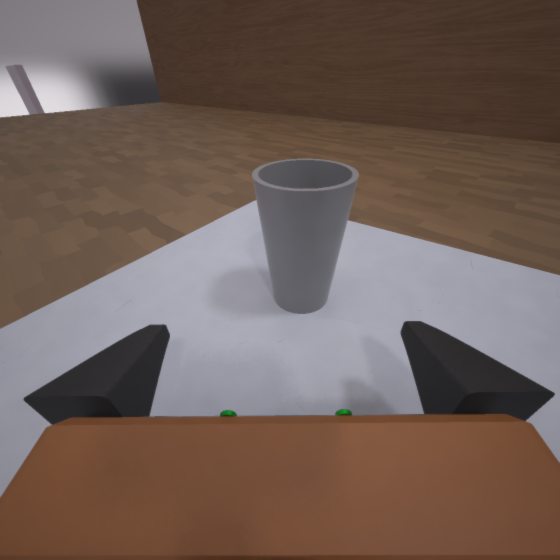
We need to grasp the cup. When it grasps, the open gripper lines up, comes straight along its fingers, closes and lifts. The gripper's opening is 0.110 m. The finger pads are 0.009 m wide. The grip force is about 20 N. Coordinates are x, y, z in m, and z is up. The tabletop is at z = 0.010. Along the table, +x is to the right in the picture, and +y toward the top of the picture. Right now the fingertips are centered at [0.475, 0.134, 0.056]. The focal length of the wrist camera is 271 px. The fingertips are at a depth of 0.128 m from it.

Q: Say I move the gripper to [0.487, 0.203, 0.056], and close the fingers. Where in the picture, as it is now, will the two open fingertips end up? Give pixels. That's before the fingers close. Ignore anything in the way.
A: [219, 252] and [383, 250]

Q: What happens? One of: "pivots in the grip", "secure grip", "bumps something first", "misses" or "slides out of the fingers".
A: secure grip

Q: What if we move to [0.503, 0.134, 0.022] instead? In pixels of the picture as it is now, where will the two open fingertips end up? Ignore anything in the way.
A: [236, 371] and [438, 369]

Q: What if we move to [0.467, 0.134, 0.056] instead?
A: [151, 330] and [385, 327]
